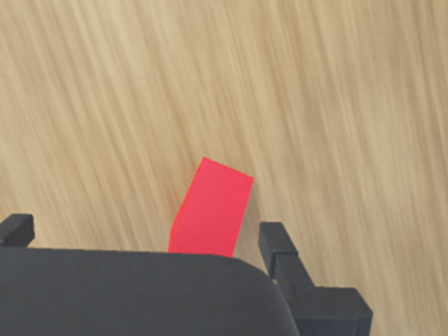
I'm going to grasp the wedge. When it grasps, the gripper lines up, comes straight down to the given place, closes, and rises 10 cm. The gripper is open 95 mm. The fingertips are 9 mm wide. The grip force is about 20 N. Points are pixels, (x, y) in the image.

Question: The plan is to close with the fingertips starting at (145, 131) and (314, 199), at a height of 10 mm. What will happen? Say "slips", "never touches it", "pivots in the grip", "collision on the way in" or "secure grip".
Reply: never touches it
